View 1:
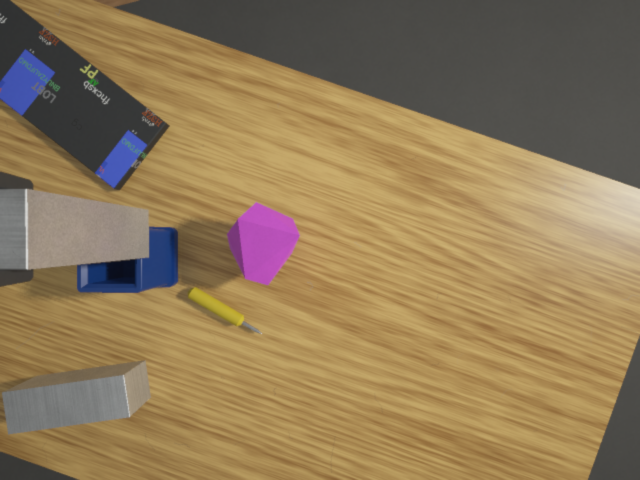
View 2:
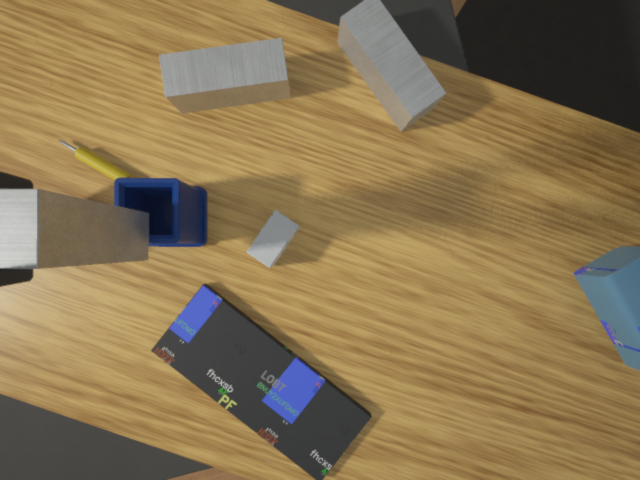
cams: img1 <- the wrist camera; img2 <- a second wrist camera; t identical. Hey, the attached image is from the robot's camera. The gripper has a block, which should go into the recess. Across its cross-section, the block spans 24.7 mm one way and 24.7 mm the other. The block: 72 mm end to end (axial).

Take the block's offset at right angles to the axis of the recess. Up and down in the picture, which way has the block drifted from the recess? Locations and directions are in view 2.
Down
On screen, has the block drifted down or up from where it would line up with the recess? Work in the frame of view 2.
Down
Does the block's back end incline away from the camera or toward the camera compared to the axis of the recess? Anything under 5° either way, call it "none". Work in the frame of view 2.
none
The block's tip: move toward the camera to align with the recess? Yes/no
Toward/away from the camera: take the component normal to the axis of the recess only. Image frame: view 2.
Yes
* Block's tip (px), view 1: x=125, y=233
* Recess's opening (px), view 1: x=108, y=260
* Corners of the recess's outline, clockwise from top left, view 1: x=84, y=235, x=133, y=236, x=132, y=284, x=84, y=284
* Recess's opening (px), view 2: x=146, y=210
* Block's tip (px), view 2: x=125, y=236
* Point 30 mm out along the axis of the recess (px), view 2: x=112, y=203
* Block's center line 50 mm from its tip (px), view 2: x=52, y=232
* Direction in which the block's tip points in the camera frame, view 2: [-0.02, 0.01, 1.00]
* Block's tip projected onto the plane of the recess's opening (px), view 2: x=127, y=236
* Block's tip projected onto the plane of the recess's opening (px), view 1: x=127, y=233
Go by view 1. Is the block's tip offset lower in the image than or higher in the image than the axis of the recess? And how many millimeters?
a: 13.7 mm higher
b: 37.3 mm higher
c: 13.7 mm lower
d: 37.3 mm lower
a
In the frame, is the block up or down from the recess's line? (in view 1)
It's up from the line in the frame.
